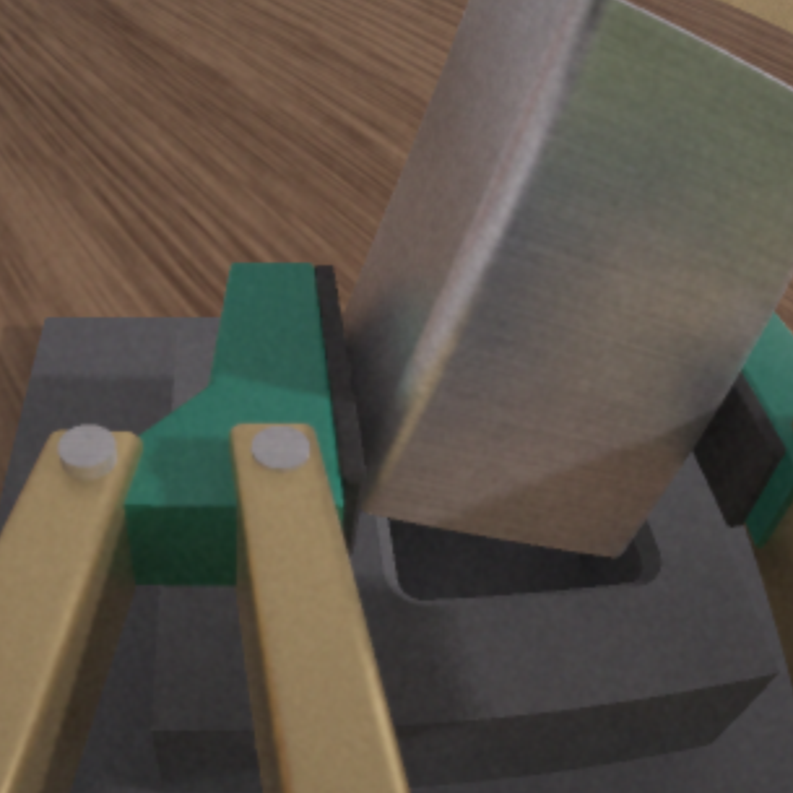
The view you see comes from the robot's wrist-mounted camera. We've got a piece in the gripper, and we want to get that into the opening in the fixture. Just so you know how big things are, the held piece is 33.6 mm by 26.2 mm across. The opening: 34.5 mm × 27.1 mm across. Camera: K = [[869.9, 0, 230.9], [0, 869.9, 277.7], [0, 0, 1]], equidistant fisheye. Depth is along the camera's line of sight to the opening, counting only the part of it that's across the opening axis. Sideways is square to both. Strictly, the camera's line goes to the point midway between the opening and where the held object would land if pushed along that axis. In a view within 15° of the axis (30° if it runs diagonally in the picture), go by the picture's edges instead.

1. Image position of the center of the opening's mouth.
(512, 503)

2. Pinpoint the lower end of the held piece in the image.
(468, 461)

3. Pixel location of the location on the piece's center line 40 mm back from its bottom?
(635, 127)

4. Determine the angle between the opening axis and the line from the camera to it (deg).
42 degrees

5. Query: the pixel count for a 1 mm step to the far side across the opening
5.5

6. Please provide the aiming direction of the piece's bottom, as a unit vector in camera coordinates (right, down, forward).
[-0.30, 0.86, 0.41]

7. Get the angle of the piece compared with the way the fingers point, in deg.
100 degrees

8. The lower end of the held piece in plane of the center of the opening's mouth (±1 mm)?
no

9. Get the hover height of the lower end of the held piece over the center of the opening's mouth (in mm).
20.2 mm

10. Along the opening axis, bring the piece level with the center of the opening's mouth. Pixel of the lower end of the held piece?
(438, 565)

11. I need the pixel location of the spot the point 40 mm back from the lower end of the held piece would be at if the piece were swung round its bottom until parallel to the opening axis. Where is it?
(546, 132)

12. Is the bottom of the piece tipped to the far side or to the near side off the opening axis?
near side

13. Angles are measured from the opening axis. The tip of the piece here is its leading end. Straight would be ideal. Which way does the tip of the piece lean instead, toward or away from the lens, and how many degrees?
Toward the lens, 18°

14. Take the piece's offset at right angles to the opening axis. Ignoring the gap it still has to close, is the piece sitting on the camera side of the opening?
Yes

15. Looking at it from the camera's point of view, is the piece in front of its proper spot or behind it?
front

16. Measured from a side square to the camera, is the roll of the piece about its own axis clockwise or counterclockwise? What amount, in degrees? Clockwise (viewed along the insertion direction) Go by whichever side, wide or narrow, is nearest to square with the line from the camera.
counterclockwise, 31 degrees

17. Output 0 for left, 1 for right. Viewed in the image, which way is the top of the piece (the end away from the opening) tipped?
1

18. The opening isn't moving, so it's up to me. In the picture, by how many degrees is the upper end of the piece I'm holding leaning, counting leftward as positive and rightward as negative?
-11°
